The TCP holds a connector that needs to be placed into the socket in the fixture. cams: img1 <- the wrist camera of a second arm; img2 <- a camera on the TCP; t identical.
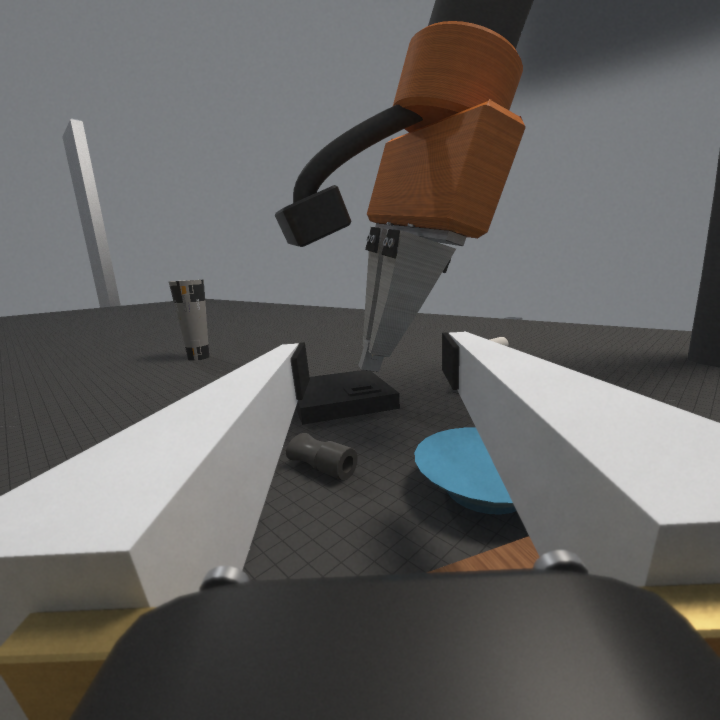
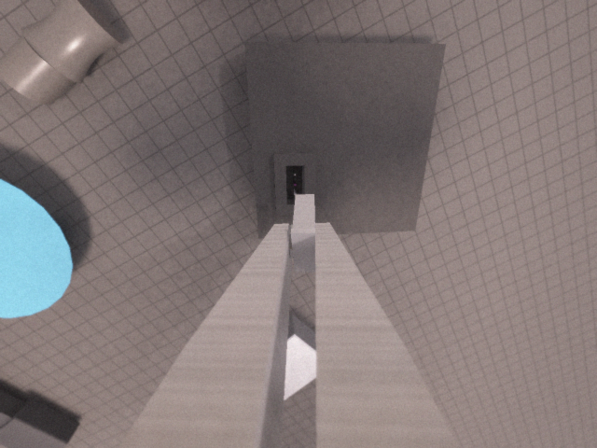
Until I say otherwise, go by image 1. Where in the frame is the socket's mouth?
[362, 388]
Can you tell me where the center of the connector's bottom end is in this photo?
[368, 369]
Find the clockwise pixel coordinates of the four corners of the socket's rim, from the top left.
[350, 388], [370, 385], [373, 388], [353, 391]
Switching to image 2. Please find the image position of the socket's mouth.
[295, 185]
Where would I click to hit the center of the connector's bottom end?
[305, 211]
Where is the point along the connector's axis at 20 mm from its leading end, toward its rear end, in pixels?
[304, 248]
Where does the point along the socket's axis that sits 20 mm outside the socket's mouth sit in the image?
[300, 199]
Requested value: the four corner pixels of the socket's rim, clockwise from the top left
[285, 165], [304, 165], [304, 204], [286, 204]
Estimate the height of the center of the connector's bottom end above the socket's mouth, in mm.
13.9 mm
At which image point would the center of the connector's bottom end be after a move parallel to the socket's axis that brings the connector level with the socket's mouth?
[301, 200]
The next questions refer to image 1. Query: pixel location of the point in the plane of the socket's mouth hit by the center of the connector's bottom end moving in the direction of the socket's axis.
[369, 386]
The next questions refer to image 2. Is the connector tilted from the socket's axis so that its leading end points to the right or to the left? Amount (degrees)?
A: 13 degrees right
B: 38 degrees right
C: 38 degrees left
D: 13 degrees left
A
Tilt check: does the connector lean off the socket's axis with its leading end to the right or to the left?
Right
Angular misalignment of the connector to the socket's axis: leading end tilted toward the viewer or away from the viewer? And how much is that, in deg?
Toward, 14 degrees
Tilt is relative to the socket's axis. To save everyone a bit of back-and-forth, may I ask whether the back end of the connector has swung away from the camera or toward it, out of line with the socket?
Away
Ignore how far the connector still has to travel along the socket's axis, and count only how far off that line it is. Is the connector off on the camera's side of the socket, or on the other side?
the other side
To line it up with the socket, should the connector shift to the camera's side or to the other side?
the camera's side
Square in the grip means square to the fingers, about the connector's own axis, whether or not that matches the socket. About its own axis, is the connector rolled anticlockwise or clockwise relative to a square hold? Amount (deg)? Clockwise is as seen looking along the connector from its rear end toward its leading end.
0 degrees
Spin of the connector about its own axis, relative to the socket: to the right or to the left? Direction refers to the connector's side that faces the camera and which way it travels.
Left
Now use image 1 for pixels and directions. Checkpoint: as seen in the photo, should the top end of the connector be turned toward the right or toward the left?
left
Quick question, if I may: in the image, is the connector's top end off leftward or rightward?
It is off 18° rightward.
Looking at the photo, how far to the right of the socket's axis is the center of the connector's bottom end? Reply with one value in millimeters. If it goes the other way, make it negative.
5.5
